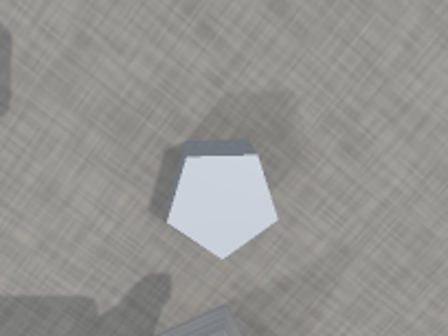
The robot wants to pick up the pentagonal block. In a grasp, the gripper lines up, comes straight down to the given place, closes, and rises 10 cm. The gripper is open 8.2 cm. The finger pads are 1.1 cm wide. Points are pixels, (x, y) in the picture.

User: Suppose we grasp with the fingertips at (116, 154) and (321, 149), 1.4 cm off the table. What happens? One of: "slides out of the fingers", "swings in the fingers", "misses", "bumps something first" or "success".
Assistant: success
